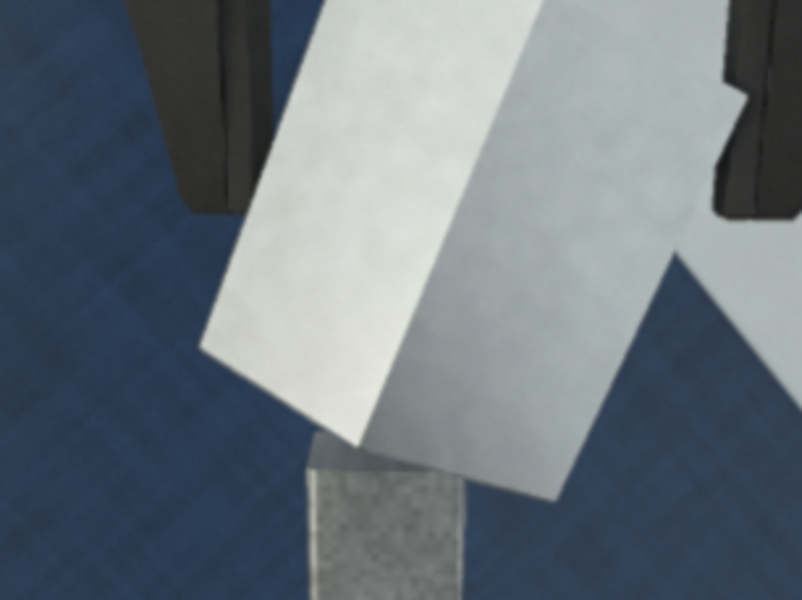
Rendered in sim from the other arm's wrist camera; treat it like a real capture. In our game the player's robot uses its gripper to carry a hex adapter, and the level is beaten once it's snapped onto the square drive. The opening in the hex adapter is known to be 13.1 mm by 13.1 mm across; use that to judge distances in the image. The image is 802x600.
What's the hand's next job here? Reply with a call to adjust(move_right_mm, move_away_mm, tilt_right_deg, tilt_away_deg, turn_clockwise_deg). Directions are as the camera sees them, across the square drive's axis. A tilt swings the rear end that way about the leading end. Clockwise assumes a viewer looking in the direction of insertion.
adjust(-0.3, 9.7, -22, 0, -9)
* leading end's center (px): [389, 407]
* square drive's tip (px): [385, 449]
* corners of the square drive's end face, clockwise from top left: [314, 431], [455, 431], [467, 471], [306, 470]
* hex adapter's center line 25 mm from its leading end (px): [527, 78]
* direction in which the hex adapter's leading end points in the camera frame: [-0.37, 0.89, 0.26]
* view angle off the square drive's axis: 74.7°
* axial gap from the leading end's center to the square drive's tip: 5.9 mm
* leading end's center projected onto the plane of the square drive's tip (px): [389, 483]
